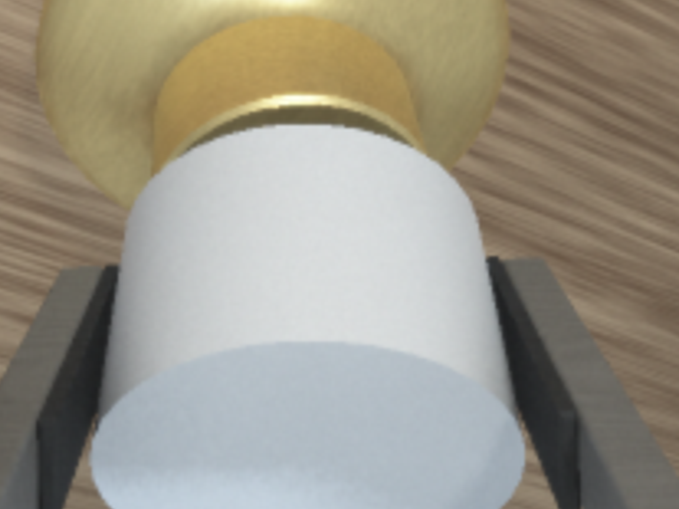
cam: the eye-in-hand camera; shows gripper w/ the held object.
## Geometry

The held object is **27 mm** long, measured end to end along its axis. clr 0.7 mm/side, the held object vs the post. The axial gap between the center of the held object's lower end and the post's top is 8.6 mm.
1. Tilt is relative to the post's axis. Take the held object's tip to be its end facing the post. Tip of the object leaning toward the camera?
Yes
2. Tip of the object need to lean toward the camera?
No
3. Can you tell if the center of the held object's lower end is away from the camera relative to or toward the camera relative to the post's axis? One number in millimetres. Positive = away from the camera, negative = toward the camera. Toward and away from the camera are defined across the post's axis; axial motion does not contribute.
-3.0
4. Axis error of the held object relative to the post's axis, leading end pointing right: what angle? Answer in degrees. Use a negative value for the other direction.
5
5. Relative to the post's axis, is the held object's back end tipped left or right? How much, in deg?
5° left
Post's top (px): [294, 213]
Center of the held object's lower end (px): [301, 247]
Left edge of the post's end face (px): [157, 232]
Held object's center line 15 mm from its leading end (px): [304, 360]
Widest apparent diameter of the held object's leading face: 352 px
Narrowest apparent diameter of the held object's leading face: 228 px
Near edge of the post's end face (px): [281, 105]
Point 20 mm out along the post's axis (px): [310, 342]
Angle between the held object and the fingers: 31°
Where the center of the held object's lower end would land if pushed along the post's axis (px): [295, 197]
